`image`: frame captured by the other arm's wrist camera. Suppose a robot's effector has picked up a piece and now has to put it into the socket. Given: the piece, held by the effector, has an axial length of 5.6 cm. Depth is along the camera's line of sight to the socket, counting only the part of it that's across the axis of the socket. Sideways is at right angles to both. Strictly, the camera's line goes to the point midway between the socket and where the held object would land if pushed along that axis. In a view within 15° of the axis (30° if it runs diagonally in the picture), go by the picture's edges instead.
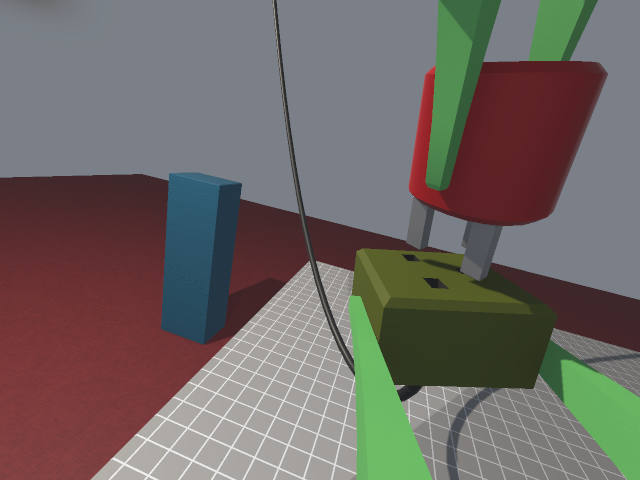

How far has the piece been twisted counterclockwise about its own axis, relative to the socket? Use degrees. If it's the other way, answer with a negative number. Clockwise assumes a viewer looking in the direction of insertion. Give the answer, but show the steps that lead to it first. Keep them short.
Across its leading end, its midline runs from (426, 235) to (499, 270)
Matched to the socket, that would run from (443, 233) to (480, 274)
So it's rolled about 31° counterclockwise
So: 31
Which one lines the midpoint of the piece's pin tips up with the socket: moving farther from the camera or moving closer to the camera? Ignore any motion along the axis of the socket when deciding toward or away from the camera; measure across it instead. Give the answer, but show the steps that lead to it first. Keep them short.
Leading end at (459, 251), socket at (449, 270)
Gap along the axis ≈ 5.2 mm
Pushed straight in, it lands at (456, 265)
Its miss has a component of 6.5 px farther from the camera
Scale that way ≈ 0.9 px/mm
Offset = 6.5 / 0.9 = 7.2 mm
So: Closer
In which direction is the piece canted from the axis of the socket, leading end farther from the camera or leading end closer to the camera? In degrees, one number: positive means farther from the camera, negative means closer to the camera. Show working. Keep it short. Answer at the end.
If it were straight, the piece would be seen about 75° from end-on
It's seen about 63° from end-on
Its rear end leans 75 - 63 = 12° closer to the camera, so its leading end points farther from the camera
So: 12
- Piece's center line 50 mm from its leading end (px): (501, 91)
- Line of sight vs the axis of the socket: 71°
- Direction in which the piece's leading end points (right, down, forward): [-0.01, 0.88, 0.47]
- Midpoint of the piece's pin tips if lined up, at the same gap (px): (452, 256)
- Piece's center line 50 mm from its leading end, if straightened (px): (493, 94)
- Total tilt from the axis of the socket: 12°
